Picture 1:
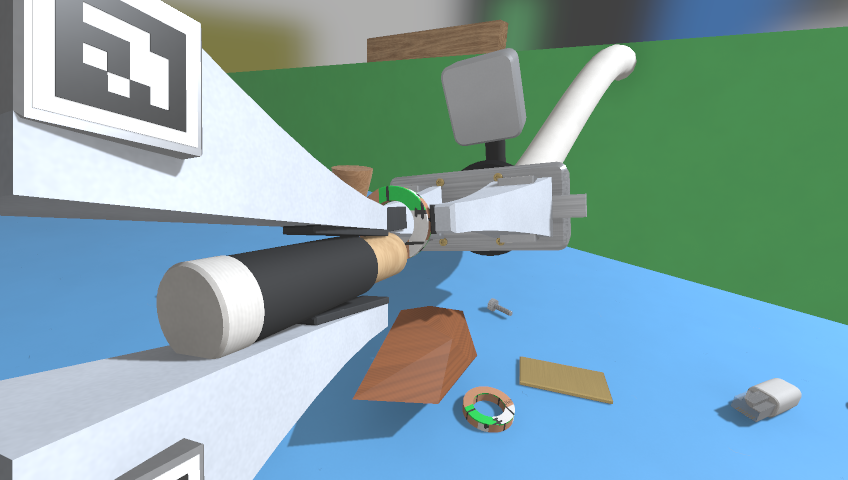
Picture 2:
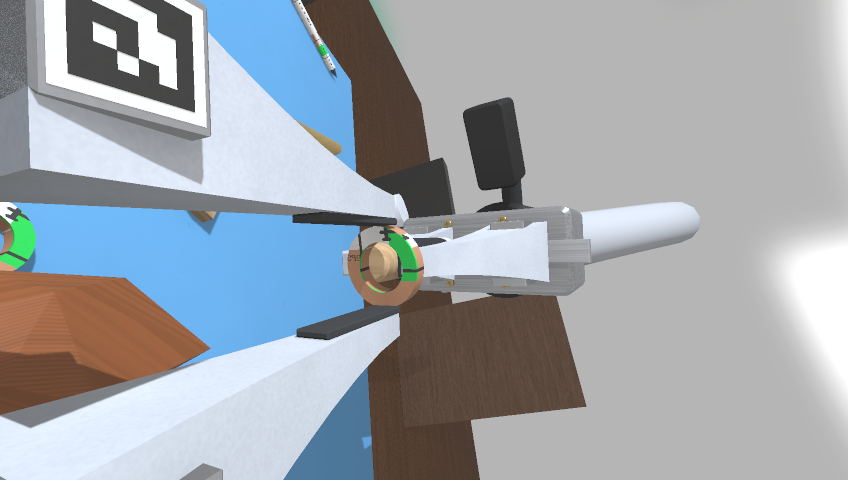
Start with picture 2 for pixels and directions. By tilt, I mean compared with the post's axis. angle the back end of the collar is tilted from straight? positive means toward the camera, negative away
-4°
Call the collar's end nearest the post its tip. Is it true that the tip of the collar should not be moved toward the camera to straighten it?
Yes
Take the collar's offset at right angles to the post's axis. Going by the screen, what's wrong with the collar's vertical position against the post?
It's low
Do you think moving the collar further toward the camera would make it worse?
Yes
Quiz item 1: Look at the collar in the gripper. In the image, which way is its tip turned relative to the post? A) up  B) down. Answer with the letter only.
A
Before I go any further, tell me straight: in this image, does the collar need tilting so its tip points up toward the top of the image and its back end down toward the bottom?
No
